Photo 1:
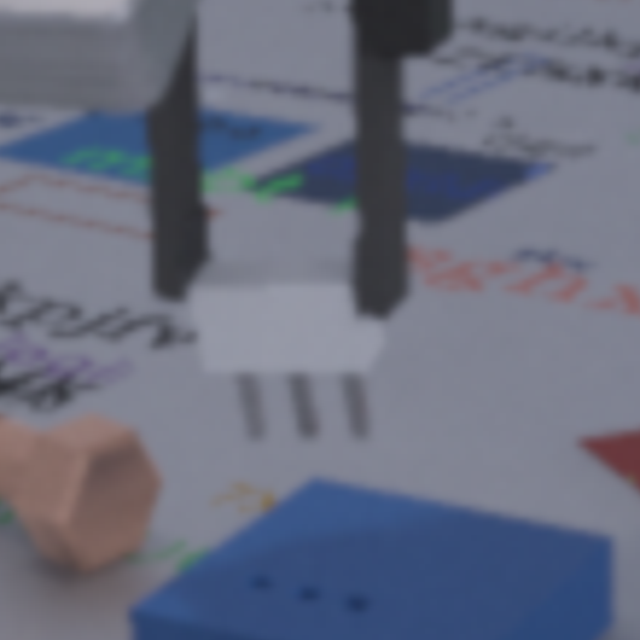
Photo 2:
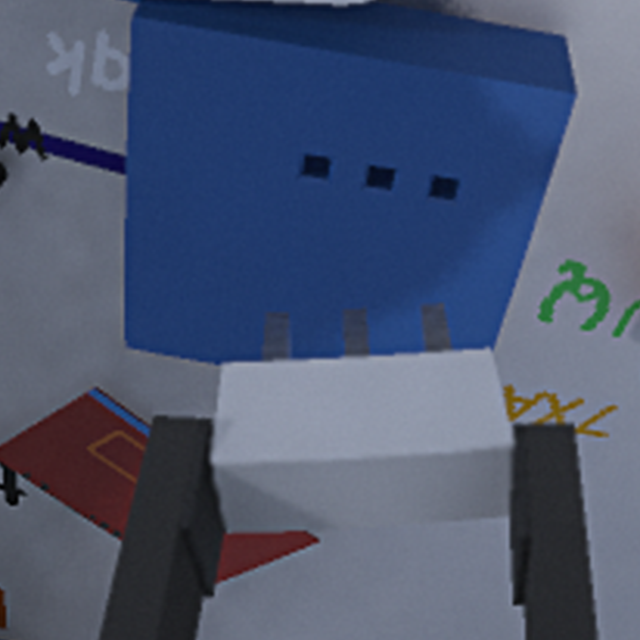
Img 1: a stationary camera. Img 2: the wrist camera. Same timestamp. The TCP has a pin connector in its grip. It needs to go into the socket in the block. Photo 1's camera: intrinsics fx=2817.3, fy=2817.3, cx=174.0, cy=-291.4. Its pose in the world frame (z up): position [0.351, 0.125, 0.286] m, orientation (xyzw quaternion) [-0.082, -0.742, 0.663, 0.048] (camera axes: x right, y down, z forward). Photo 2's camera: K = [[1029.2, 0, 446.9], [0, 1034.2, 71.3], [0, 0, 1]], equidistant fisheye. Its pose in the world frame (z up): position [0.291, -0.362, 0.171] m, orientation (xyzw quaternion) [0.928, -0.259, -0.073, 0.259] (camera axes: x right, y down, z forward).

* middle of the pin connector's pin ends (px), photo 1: (310, 434)
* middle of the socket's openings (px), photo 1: (307, 591)
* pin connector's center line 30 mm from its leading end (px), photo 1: (284, 310)
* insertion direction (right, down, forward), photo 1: [0.04, 0.99, 0.12]
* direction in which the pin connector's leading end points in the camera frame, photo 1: [0.20, 0.95, 0.23]
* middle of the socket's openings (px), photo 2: (380, 180)
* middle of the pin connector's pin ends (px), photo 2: (355, 318)
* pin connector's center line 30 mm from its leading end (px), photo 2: (362, 447)
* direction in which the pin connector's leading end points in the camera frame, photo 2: [-0.11, -0.36, 0.93]
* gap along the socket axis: 36.2 mm
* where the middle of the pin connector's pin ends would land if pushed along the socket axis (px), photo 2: (369, 177)
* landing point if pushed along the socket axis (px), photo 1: (315, 593)
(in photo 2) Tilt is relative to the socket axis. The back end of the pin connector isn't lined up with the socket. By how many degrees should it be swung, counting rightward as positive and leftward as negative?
-5°
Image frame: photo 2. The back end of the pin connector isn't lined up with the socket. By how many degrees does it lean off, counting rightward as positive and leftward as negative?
+5°
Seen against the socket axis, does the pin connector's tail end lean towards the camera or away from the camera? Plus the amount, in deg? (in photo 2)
towards, 11°
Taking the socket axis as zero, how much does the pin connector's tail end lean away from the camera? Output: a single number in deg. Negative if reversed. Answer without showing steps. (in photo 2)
-11
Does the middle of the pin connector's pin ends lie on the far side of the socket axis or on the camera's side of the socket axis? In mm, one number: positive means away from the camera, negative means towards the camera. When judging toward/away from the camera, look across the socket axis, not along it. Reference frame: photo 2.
-0.3
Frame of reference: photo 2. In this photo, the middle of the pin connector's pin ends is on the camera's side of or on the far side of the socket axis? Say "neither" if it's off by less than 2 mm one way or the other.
neither
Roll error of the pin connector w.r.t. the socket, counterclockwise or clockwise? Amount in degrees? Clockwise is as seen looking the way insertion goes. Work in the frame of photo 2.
counterclockwise, 11°
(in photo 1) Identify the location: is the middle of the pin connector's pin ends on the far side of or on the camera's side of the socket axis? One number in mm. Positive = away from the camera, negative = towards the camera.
-1.2
